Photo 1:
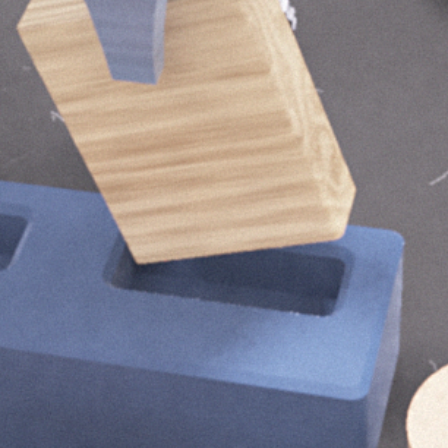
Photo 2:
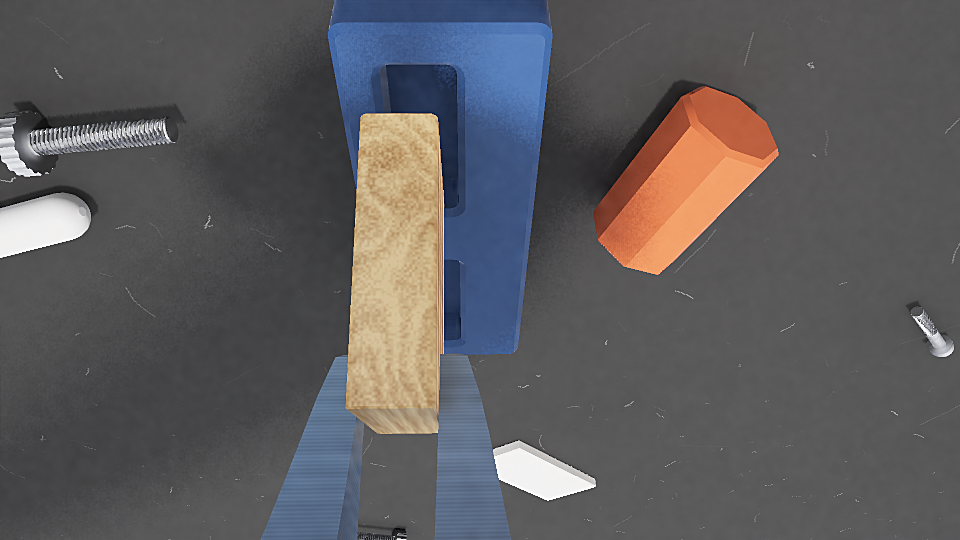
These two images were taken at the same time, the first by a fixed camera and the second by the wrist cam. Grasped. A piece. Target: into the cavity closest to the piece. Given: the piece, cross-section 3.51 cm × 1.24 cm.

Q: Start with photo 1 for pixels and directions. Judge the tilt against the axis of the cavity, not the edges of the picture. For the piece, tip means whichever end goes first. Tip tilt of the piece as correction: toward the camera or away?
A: As correction, the tip should be tilted 5° away from the camera.

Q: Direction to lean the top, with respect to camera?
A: Toward the camera.

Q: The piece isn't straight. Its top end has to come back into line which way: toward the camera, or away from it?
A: toward

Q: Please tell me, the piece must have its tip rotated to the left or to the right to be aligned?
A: To the left.

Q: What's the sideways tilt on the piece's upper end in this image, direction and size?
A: Left, 18°

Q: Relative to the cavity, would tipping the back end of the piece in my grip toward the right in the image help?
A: Yes

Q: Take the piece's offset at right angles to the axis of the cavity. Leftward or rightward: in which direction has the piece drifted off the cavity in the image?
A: Rightward

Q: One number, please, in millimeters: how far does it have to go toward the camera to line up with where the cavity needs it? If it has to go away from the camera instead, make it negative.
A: +1.8 mm

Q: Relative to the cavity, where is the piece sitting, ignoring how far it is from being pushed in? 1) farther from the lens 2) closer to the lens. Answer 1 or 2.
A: 1

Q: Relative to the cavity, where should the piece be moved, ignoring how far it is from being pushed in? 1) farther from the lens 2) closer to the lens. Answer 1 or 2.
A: 2
